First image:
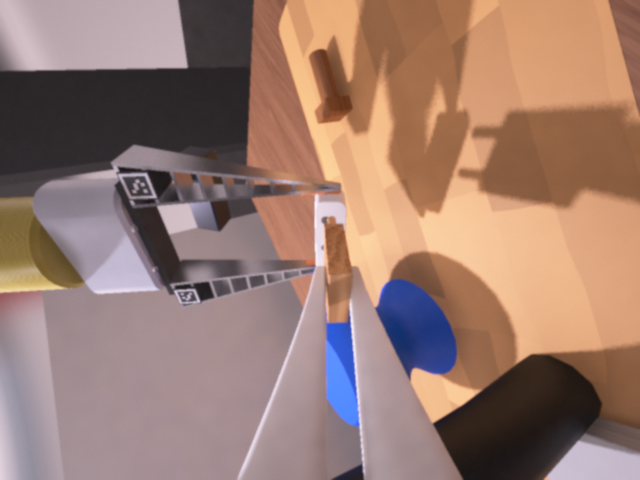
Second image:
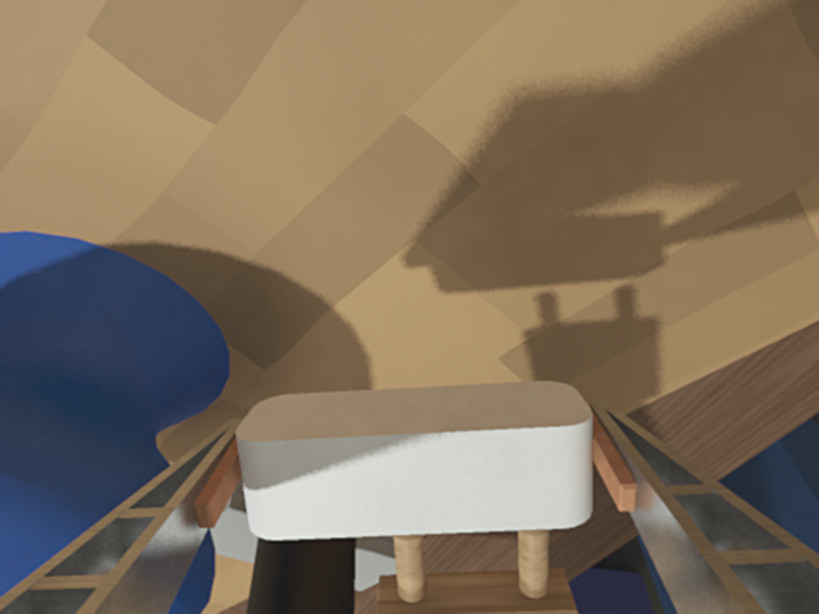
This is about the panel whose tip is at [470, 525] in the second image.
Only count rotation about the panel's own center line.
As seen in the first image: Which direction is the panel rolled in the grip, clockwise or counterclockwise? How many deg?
0 deg
